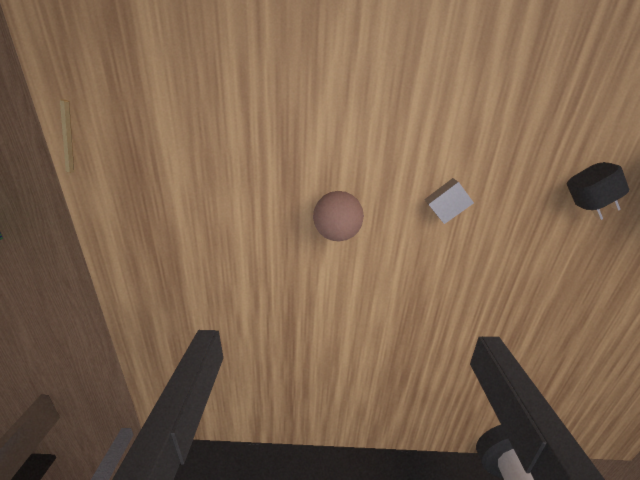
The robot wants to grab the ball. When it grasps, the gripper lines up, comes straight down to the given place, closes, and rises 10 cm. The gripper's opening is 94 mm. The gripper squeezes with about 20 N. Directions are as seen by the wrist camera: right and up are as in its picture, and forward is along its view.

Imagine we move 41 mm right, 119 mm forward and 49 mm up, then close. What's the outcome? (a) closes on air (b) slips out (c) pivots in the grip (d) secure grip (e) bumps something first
e

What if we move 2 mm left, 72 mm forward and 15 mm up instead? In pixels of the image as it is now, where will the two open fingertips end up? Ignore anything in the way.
(256, 279) and (412, 282)

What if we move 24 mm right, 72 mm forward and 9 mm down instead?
(298, 319) and (454, 323)

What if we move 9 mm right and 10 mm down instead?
(244, 371) and (497, 377)

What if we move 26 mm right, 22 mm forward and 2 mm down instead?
(294, 331) and (506, 335)

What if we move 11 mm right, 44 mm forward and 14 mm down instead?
(269, 343) and (452, 347)

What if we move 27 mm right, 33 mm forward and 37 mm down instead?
(300, 397) and (496, 402)

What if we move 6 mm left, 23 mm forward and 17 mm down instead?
(225, 364) and (434, 369)
